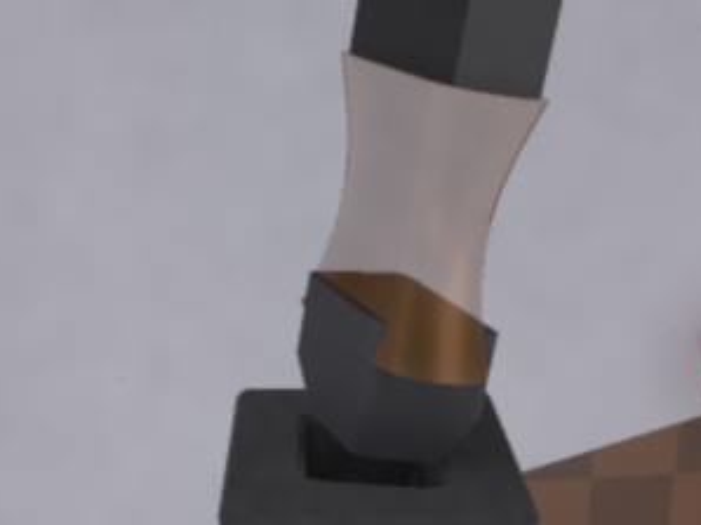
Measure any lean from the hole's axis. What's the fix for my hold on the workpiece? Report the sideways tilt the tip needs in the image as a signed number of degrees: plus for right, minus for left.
9°
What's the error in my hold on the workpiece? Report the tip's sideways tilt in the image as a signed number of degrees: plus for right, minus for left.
-9°
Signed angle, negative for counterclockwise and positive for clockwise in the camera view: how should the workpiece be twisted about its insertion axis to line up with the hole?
21°
